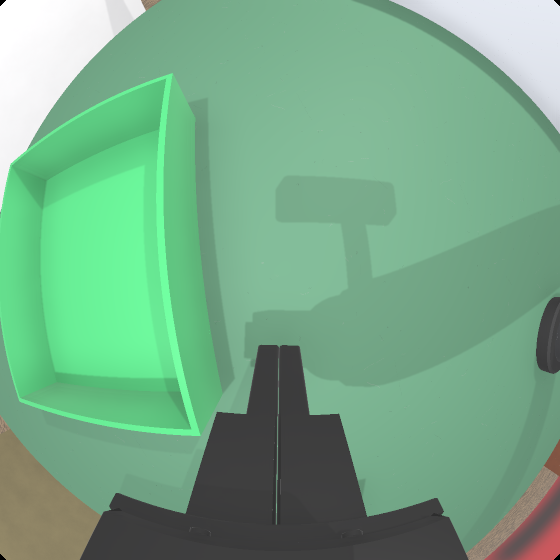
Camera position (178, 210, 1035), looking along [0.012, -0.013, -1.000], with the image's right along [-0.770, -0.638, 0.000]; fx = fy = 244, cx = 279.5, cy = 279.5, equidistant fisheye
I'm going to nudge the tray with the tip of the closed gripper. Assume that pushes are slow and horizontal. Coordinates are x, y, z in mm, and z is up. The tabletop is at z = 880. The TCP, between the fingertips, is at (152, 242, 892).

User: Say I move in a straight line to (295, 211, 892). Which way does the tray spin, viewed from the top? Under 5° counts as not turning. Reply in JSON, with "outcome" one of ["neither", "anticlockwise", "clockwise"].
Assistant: {"outcome": "anticlockwise"}

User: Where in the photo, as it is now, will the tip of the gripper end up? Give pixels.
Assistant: (150, 179)

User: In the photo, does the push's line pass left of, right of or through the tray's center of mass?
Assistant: Right of it
